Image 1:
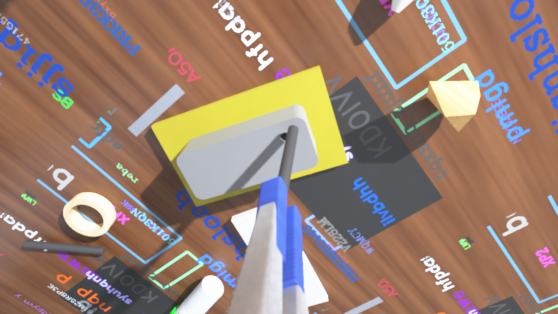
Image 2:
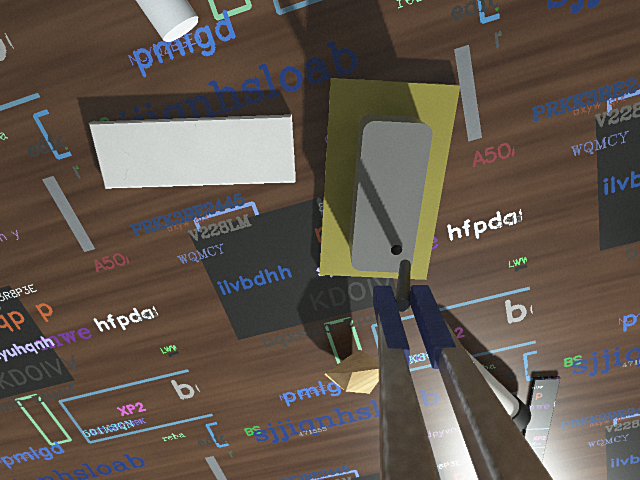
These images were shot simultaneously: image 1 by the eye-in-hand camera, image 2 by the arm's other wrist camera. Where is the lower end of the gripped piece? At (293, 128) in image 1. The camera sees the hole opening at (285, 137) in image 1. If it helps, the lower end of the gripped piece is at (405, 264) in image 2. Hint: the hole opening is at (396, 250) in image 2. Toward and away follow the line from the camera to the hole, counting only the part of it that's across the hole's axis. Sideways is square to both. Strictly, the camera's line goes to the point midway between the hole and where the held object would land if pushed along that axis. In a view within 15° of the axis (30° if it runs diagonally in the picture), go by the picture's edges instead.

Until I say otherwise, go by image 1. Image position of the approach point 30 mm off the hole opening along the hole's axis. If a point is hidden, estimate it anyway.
(283, 167)
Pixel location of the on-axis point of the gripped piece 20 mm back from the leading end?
(287, 157)
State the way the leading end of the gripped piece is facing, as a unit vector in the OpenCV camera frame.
[0.15, -0.67, 0.73]
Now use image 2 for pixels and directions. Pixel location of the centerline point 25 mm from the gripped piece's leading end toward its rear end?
(404, 280)
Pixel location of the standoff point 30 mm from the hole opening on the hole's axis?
(408, 282)
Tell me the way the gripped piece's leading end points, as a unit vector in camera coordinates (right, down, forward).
[0.21, -0.20, 0.96]
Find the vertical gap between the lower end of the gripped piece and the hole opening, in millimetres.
3
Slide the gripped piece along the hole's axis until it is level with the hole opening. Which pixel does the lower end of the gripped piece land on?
(404, 261)
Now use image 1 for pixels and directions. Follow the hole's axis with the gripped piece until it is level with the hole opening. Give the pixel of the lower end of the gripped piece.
(293, 126)
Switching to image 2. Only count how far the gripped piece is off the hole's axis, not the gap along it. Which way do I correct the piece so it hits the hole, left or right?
left
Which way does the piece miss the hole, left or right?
right
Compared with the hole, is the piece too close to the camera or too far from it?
Too far
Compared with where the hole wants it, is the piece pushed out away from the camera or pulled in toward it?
Pushed out
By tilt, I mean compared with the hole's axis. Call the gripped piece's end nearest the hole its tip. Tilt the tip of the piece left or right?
Left
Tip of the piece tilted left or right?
Right
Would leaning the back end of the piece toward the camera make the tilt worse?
Yes
